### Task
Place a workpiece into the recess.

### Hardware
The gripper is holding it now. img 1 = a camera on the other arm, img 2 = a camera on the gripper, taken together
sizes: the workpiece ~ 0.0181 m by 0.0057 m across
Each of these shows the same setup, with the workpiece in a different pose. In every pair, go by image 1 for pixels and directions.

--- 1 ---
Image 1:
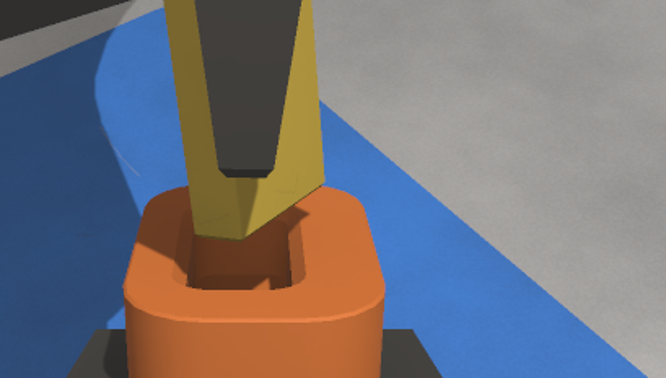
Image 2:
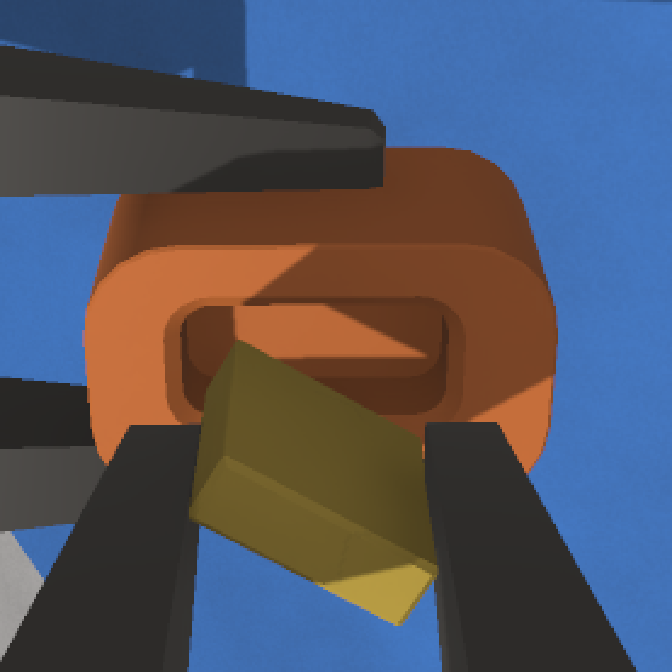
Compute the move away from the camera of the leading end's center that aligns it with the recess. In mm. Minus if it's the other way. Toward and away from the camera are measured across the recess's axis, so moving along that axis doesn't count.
0.0
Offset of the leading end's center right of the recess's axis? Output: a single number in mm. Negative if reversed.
+2.5
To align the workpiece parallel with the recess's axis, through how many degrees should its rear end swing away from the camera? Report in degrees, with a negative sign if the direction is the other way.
0
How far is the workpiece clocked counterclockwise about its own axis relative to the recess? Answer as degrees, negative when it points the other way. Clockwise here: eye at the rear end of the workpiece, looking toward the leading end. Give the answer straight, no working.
-31
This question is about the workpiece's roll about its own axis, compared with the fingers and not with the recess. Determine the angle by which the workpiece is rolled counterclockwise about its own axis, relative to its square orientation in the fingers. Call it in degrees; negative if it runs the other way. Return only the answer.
-31
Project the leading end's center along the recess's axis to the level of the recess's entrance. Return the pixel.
[263, 242]

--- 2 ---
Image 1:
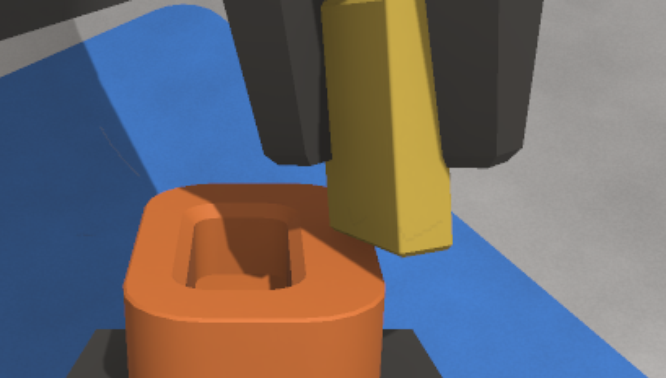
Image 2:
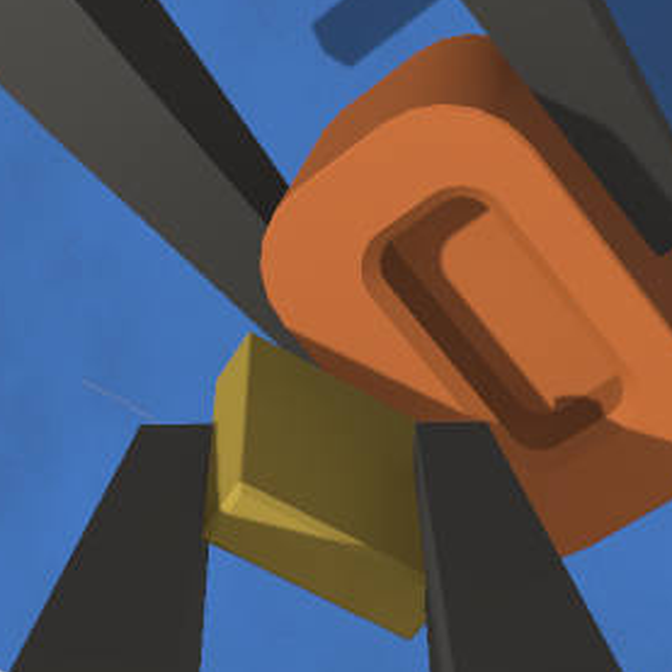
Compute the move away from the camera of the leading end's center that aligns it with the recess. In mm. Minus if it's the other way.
+3.2
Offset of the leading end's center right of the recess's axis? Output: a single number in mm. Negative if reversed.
+15.6
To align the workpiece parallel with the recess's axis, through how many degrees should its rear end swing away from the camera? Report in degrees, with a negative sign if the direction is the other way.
-9
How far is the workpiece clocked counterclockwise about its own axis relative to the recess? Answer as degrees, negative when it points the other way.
+19
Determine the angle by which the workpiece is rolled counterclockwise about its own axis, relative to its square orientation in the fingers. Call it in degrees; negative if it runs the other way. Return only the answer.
-32
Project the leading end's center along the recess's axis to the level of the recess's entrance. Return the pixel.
[386, 256]

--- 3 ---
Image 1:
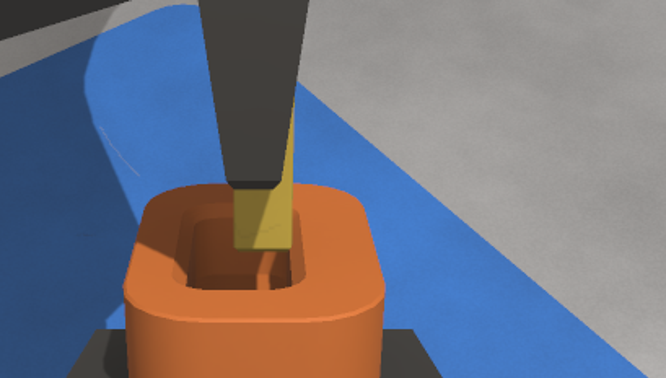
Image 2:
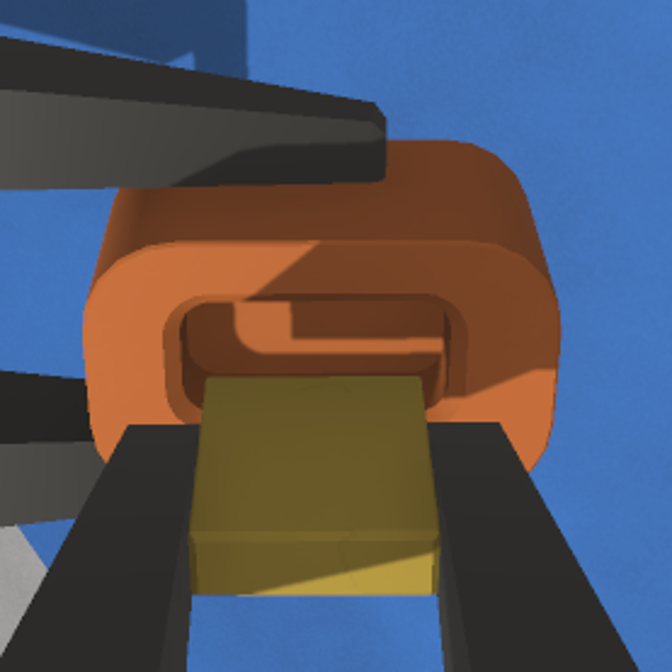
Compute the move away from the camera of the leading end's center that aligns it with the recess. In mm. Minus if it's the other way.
+0.2
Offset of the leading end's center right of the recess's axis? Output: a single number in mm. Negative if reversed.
+2.4
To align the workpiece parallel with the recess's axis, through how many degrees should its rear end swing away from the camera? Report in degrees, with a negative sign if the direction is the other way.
0
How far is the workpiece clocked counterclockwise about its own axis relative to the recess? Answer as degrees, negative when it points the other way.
0
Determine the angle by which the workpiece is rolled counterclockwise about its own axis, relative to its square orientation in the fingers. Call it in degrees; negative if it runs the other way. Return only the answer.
0
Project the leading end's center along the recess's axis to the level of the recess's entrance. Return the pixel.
[262, 242]

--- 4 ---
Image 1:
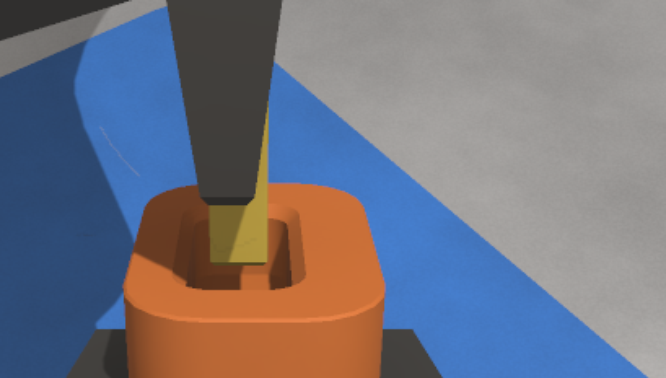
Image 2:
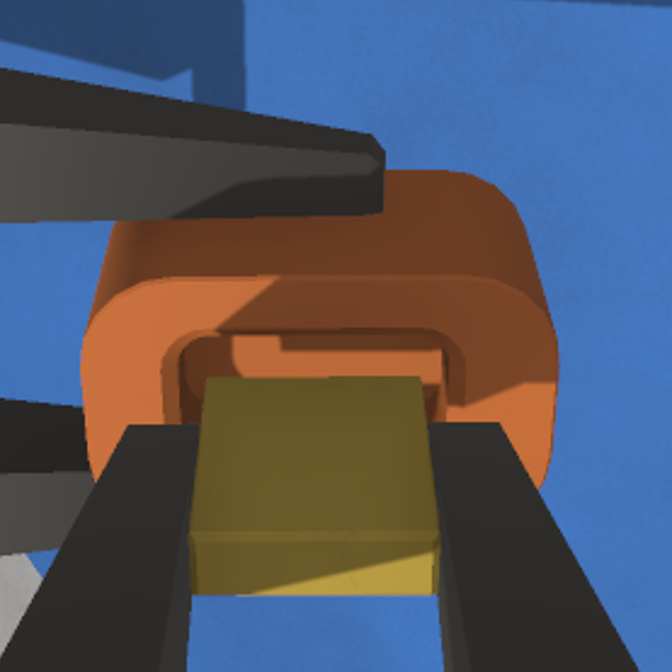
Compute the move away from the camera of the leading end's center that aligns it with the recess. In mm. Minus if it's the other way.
0.0
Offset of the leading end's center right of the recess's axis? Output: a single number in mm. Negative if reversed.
0.0
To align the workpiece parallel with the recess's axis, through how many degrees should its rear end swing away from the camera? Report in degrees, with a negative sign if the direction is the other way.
0
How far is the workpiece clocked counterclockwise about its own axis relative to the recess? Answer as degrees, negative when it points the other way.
0
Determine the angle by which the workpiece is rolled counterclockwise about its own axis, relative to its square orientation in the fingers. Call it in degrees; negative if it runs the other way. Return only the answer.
0
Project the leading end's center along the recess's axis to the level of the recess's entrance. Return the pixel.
[239, 242]

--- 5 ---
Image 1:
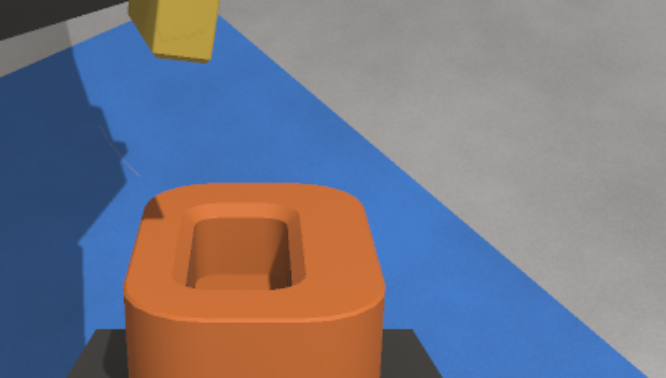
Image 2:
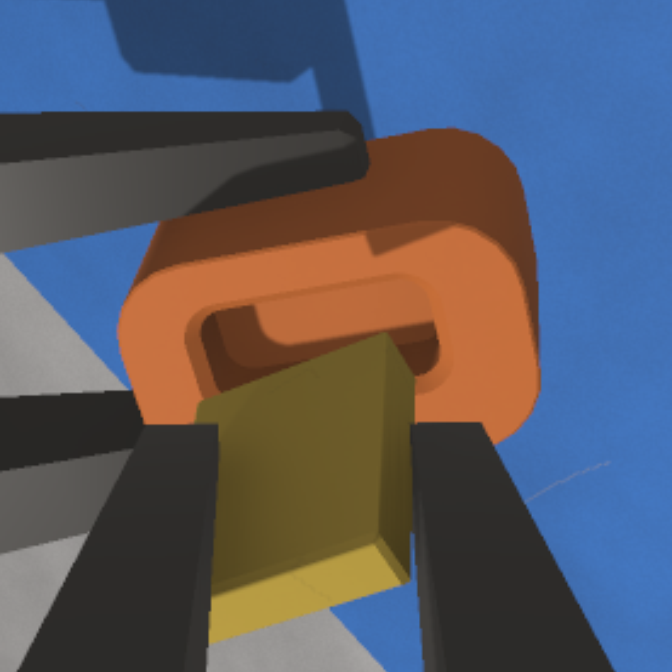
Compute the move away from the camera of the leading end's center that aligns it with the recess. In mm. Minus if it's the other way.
-3.2
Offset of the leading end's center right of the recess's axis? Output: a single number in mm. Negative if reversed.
-7.2
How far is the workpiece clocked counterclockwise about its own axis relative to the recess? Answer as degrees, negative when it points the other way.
+13
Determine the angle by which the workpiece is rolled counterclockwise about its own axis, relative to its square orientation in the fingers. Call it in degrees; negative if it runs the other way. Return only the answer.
+28
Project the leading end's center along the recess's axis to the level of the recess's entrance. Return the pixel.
[173, 233]
